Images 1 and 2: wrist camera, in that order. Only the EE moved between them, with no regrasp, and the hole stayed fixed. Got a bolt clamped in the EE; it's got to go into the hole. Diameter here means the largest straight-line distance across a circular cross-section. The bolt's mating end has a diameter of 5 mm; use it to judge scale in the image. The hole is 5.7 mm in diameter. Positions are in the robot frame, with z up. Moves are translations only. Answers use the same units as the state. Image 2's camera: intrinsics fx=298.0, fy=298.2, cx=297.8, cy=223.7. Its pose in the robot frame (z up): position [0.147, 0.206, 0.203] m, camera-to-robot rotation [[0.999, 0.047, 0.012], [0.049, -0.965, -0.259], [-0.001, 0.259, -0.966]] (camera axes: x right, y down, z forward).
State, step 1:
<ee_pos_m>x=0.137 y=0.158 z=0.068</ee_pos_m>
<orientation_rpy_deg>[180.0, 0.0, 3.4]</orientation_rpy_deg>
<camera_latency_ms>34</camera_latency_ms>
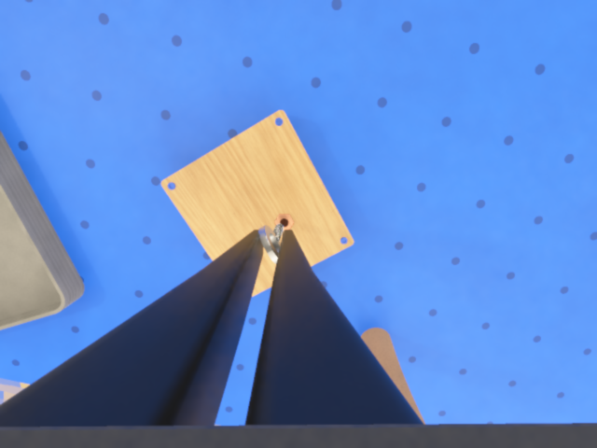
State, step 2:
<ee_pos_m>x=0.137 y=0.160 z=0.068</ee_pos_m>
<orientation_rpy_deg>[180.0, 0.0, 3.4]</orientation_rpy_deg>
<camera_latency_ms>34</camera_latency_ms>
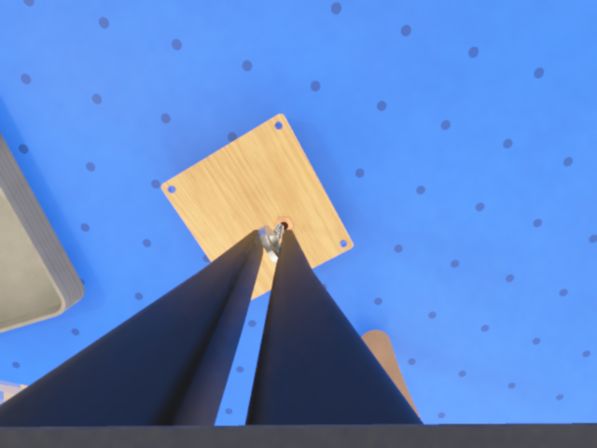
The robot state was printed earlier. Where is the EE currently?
x=0.137 y=0.160 z=0.068
